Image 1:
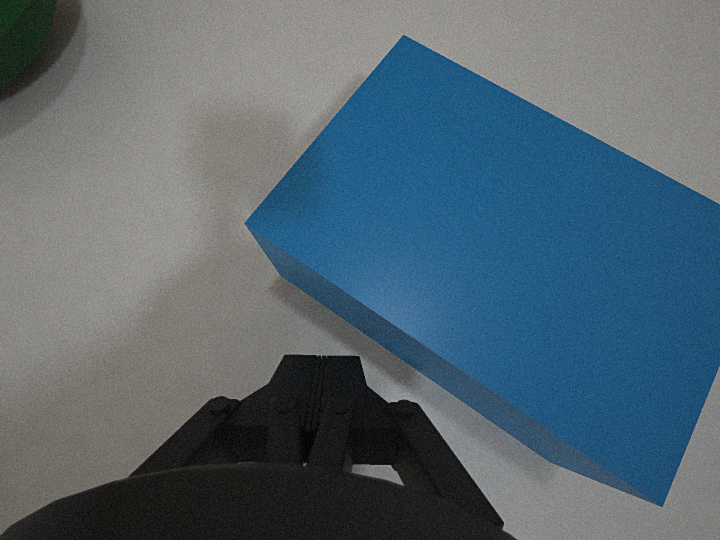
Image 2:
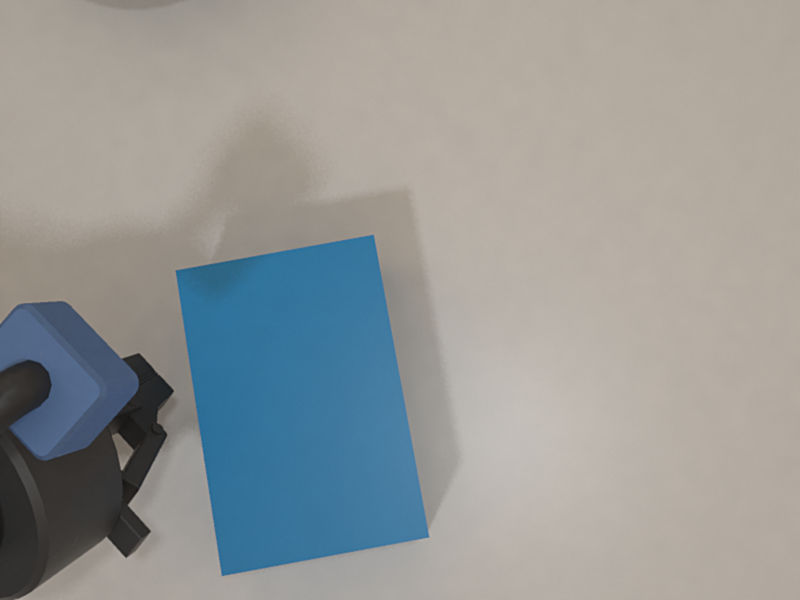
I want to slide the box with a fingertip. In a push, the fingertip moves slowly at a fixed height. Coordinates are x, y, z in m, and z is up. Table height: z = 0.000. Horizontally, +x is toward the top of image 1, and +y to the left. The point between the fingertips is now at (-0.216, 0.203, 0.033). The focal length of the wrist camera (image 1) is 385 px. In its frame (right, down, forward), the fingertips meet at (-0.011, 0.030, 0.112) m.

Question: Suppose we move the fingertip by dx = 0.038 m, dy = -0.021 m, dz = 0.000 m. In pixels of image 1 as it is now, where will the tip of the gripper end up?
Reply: (392, 250)

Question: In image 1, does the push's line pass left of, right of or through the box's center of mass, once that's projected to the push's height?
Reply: Left of it

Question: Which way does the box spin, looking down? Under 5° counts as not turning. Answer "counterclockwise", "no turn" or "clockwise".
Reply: clockwise

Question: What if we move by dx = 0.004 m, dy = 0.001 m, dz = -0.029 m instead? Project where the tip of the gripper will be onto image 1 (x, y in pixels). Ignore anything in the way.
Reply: (327, 362)

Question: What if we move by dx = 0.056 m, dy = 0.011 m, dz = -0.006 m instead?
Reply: (297, 207)

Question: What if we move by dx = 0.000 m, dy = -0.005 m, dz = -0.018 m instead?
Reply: (342, 373)
